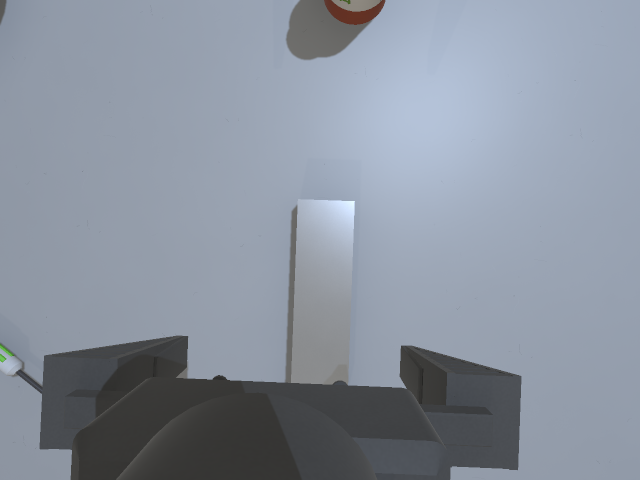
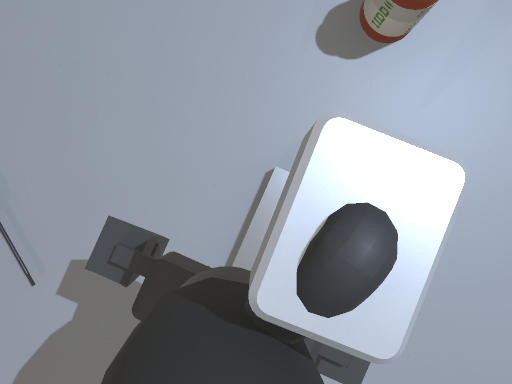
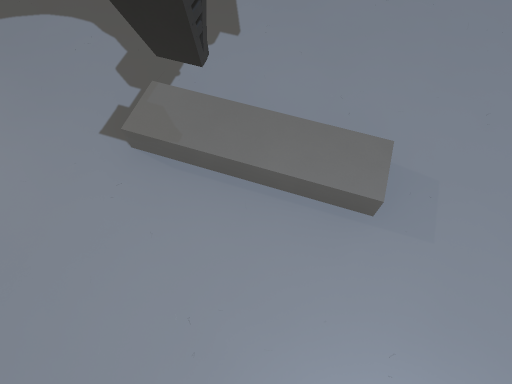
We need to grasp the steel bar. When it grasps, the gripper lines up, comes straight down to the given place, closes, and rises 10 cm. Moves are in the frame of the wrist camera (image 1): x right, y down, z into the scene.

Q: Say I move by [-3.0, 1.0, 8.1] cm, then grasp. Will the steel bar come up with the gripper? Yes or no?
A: No

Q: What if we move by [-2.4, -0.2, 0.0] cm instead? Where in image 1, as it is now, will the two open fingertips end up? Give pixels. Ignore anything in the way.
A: [133, 347] and [345, 356]

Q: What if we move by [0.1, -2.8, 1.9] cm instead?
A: [203, 284] and [393, 292]
